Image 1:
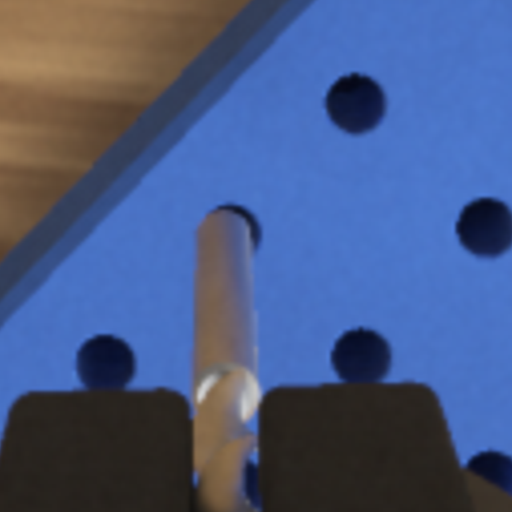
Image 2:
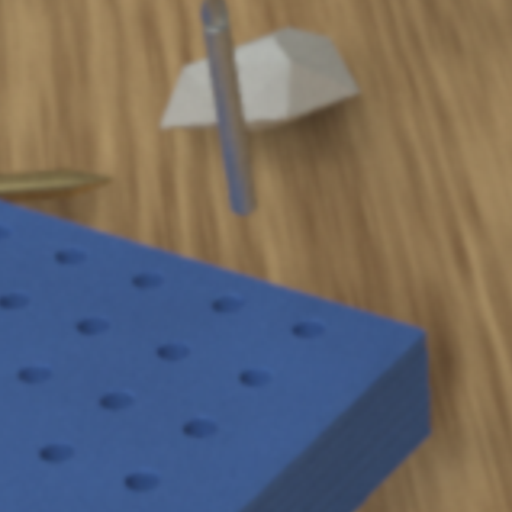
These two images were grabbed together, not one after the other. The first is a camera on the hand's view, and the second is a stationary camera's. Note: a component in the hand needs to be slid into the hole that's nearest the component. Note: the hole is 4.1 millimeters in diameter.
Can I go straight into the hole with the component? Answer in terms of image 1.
Not yet. Swing the component's tail end 3° toward the top of the picture, pivoting on its leading end. Move the component 0.5 mm to the right and 3.2 mm toward the bottom of the picture. Then guide it straight in.
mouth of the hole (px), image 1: [229, 234]
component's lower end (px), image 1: [223, 235]
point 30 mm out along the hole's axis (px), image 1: [235, 373]
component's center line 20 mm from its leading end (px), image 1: [224, 352]
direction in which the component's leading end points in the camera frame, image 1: [-0.01, -0.10, 1.00]
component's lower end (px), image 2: [244, 209]
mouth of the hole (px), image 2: [228, 303]
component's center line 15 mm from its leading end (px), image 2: [228, 105]
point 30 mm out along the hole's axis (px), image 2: [208, 96]
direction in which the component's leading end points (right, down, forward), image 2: [0.03, 0.77, 0.64]
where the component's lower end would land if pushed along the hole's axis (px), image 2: [252, 297]
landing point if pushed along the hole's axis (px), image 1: [221, 186]
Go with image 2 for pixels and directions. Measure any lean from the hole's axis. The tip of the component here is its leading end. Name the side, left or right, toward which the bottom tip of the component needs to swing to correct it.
left
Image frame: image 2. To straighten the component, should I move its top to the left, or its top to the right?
Top to the right
